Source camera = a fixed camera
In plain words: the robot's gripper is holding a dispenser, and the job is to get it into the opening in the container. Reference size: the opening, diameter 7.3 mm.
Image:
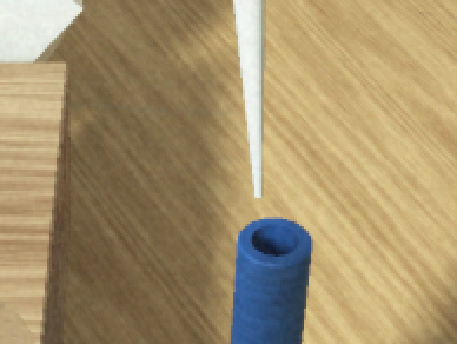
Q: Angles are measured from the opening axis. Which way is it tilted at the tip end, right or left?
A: right
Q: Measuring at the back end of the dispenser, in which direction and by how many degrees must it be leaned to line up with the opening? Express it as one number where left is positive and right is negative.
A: -6°
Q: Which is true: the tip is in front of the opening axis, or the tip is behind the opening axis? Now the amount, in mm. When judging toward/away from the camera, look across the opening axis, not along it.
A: 5.4 mm behind
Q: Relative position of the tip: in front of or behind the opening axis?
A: behind
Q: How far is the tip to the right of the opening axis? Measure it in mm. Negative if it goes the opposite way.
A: -3.0
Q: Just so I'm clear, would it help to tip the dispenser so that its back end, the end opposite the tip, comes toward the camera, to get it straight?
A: Yes
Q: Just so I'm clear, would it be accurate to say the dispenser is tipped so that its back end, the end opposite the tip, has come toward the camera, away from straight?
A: No
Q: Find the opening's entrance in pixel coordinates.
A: [275, 240]
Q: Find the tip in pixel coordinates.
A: [258, 196]
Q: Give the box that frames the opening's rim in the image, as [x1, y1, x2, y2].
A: [251, 224, 298, 256]
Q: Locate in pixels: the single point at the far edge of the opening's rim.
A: [276, 224]
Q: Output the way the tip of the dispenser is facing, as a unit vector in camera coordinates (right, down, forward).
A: [0.14, 0.79, 0.60]
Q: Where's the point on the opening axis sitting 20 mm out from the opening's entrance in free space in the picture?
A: [283, 138]
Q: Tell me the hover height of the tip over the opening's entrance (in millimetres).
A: 4.1
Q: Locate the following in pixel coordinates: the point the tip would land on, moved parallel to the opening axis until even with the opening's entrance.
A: [257, 216]
